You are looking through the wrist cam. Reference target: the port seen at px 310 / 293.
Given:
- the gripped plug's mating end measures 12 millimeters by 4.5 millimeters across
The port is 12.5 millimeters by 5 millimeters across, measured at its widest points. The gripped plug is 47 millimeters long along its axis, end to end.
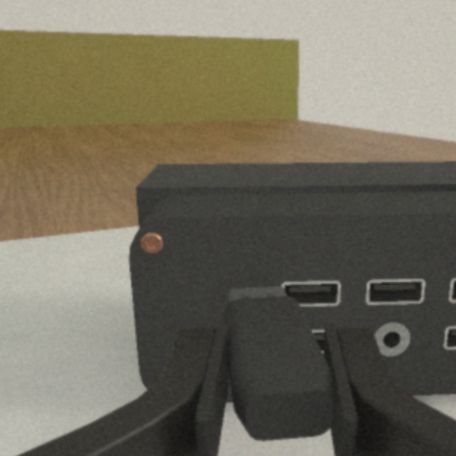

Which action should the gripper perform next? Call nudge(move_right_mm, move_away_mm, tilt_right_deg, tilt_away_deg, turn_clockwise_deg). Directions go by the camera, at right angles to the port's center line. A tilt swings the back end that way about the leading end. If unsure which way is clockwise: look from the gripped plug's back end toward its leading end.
nudge(12.3, 3.4, -4, 0, 0)
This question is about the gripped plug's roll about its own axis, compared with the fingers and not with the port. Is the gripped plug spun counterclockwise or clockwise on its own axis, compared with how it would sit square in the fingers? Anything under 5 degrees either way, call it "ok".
ok
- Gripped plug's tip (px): (256, 296)
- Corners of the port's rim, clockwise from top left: (284, 284), (338, 283), (337, 303), (283, 304)
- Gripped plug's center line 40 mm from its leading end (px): (282, 391)
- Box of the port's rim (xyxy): [283, 283, 338, 304]
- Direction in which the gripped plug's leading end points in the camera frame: [-0.14, -0.31, 0.94]
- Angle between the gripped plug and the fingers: 8 degrees
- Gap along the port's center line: 2.9 mm
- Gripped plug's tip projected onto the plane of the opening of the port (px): (255, 291)
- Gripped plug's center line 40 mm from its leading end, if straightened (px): (264, 394)
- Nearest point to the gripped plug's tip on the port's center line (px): (312, 298)
